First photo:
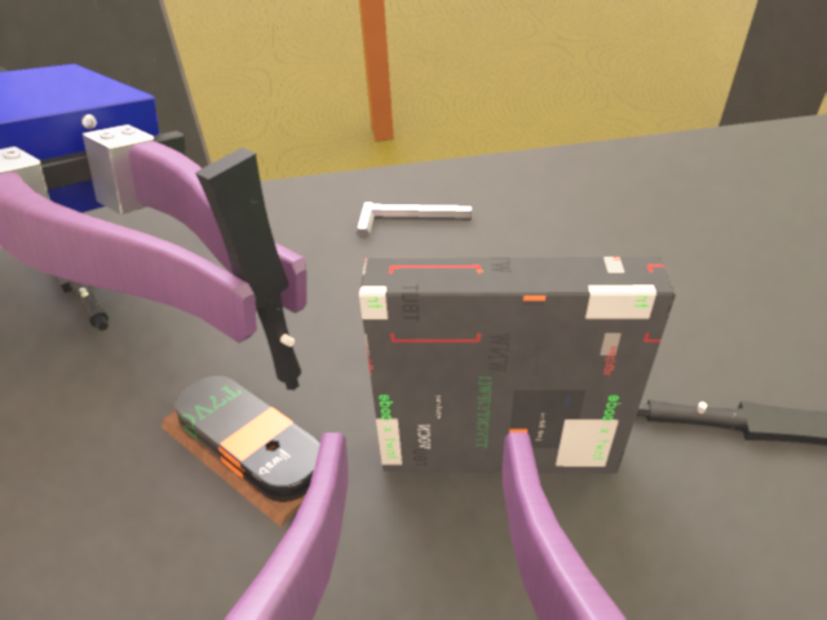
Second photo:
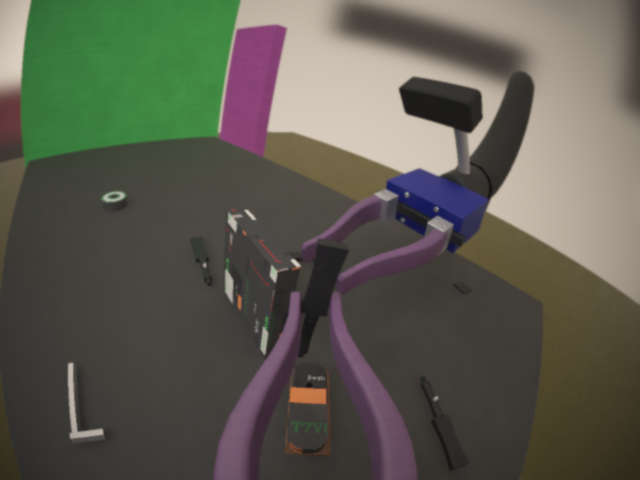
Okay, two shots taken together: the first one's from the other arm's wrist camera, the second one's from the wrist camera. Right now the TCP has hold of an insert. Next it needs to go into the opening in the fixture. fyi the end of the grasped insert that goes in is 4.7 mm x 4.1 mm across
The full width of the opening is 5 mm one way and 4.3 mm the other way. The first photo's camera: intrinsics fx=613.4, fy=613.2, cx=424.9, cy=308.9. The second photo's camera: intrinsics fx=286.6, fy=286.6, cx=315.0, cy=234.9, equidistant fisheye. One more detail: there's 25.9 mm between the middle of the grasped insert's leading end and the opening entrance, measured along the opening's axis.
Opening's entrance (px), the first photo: (272, 445)
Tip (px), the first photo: (292, 385)
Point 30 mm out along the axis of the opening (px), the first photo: (262, 381)
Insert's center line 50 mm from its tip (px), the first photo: (255, 261)
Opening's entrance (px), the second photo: (309, 385)
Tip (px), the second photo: (300, 355)
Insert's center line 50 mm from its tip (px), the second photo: (318, 294)
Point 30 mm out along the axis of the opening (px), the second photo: (312, 358)
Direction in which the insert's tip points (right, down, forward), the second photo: [-0.21, 0.85, 0.47]
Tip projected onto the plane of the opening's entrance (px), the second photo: (298, 378)
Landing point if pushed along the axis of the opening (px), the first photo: (298, 440)
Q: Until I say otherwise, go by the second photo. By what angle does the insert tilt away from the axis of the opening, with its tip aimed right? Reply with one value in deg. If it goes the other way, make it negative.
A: -8
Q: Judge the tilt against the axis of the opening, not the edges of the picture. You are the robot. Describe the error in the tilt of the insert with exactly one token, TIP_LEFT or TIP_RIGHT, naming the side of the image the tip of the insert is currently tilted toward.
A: TIP_LEFT
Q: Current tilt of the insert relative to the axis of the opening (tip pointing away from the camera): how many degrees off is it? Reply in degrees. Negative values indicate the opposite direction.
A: 0
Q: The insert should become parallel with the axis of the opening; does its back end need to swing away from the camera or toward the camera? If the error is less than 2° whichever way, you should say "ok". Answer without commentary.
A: ok
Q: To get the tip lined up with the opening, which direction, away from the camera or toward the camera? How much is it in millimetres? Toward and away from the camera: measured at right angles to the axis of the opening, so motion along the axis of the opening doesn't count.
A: Toward, 5 mm
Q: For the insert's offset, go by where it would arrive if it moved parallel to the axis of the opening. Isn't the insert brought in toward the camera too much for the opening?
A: No
